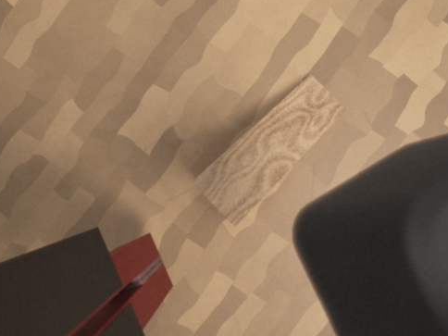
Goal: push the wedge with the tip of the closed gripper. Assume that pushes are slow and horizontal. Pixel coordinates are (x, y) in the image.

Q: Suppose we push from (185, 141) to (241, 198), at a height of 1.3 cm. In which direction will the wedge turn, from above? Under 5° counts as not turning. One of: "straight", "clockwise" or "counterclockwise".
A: counterclockwise
